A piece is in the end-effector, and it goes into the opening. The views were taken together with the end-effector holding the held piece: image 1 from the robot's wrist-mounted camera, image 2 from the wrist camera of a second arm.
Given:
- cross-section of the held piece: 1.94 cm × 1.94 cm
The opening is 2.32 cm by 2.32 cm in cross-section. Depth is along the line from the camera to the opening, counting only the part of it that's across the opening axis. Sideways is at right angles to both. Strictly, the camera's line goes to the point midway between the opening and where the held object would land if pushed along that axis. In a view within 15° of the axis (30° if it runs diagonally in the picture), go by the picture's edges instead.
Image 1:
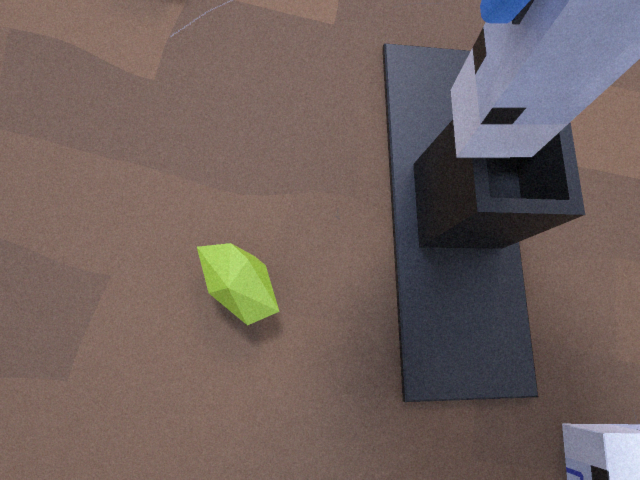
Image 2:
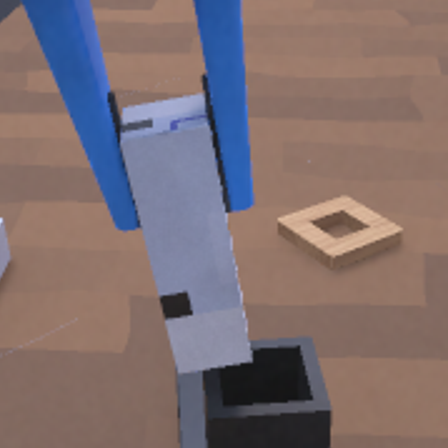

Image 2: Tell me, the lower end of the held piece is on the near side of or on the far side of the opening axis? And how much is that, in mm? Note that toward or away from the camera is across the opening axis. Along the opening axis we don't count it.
far side, 5.9 mm
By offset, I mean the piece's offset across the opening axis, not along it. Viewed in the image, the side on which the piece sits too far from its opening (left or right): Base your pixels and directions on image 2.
Left
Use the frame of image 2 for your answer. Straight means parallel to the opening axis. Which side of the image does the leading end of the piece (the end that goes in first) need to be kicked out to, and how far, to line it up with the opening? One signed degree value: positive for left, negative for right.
8°
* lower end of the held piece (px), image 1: (489, 123)
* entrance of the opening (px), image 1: (525, 158)
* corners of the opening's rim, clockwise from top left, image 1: (481, 117), (557, 122), (569, 200), (490, 197)
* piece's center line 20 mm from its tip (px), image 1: (523, 79)
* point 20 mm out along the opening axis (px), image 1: (575, 123)
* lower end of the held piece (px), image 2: (213, 346)
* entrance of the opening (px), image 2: (263, 374)
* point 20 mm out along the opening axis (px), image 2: (263, 313)
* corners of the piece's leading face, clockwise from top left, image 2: (177, 331), (246, 319), (252, 362), (178, 375)
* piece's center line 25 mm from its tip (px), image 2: (196, 267)
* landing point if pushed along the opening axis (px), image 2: (214, 362)
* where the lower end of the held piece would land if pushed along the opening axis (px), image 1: (480, 132)
